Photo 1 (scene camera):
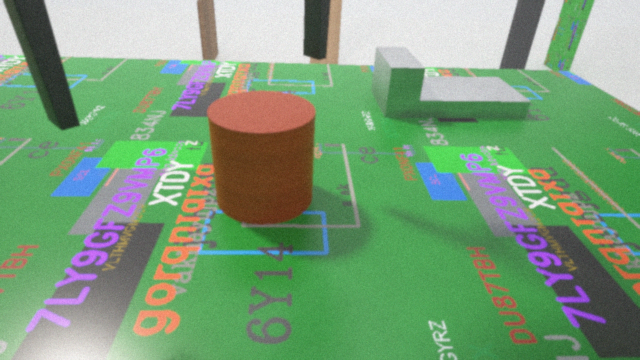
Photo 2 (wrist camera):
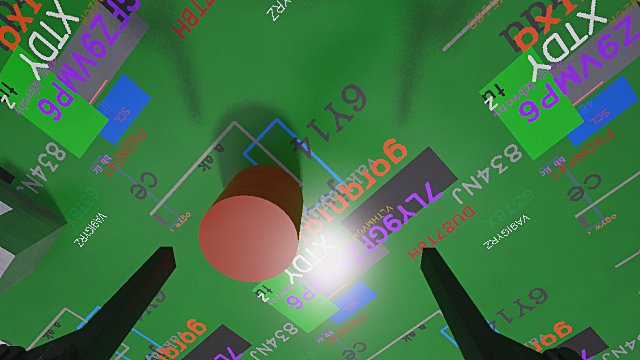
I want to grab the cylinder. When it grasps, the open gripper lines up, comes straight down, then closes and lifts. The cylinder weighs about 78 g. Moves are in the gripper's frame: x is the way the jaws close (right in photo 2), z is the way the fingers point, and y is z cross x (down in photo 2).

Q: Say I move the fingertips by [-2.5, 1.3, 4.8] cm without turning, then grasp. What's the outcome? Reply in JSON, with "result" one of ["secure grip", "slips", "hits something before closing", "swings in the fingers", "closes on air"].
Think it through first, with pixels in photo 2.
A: Open fingertips: [171, 228] and [351, 228]
Their height above the table: 1.9 cm
Way in: clear.
The fingers overlap it by 2.8 cm from their tips.
Width at the pads: 4.7 cm
Once gripped, the pads press on it about 10° from head-on.
Weight: about 78 g
Center of mass: [257, 218], 0.9 cm horizontally from the middle of where it's gripped
The pads can hold that.
Answer: {"result": "secure grip"}

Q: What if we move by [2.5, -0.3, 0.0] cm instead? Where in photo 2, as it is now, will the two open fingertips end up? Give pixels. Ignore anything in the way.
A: [232, 250] and [482, 251]

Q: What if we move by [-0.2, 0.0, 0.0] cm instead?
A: [169, 257] and [416, 258]

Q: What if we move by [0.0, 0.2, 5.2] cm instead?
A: [214, 209] and [394, 209]

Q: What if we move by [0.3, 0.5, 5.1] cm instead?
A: [219, 213] and [399, 214]

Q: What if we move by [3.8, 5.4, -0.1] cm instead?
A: [269, 353] and [488, 355]

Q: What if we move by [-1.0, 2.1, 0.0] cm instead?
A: [159, 296] and [393, 297]

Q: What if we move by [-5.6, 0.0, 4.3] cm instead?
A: [108, 211] and [297, 212]
